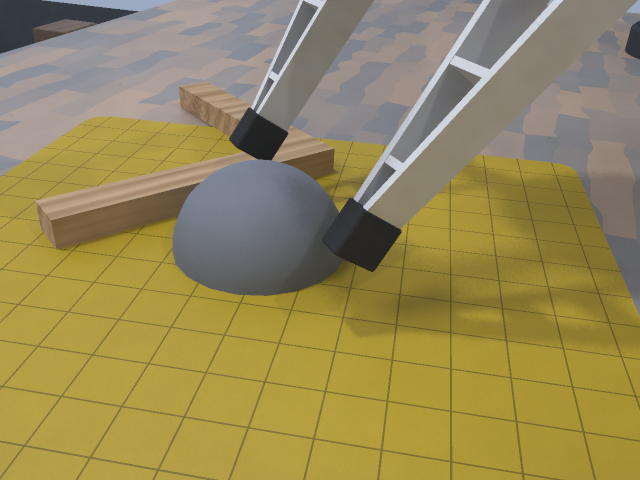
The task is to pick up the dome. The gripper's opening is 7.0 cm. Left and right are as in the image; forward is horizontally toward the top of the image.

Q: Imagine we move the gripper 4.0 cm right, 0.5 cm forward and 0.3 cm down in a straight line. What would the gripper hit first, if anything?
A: Nothing
